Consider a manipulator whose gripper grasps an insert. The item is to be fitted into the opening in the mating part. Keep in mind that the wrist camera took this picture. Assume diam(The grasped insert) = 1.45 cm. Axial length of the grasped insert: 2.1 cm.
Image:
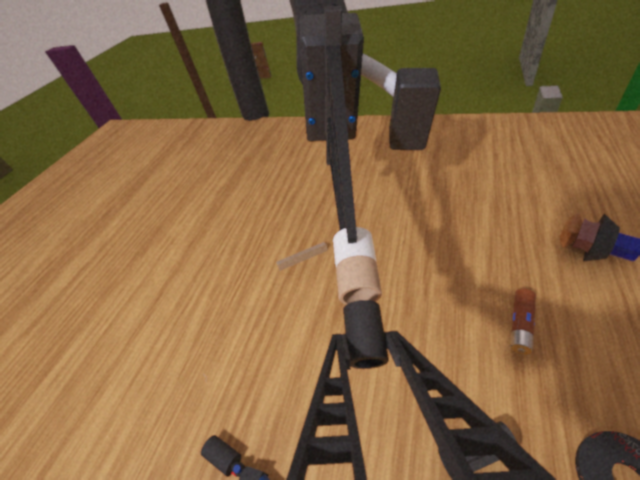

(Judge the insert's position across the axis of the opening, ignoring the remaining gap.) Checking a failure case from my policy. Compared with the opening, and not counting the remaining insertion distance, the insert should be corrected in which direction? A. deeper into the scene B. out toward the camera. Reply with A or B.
A
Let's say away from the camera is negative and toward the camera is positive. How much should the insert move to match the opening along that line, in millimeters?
-9 mm
